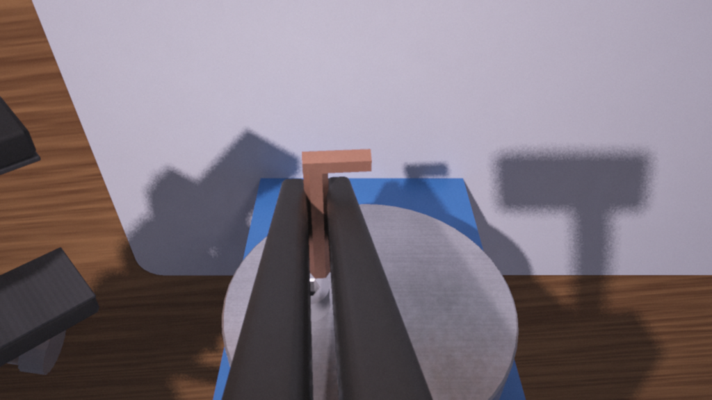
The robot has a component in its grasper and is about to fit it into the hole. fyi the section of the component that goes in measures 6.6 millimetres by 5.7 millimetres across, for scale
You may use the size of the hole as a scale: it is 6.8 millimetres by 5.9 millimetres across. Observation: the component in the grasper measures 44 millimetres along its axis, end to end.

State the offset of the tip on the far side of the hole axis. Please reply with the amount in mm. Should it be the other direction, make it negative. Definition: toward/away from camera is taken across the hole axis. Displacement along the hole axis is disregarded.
-0.5
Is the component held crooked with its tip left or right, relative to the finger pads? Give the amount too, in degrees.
0°
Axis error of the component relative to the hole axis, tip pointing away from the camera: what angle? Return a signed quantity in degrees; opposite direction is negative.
-2
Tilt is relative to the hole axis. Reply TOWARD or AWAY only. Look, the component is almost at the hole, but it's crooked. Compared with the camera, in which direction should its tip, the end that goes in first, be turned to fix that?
AWAY
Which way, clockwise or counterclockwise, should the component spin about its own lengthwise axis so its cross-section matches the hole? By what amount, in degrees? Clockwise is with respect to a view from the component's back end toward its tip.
4° clockwise
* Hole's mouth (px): (307, 287)
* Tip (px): (320, 272)
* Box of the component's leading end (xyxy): [310, 265, 330, 279]
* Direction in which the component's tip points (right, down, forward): [0.00, 0.79, 0.61]
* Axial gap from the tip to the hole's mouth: 7.3 mm
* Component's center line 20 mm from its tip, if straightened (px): (317, 225)
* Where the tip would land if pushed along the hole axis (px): (321, 287)
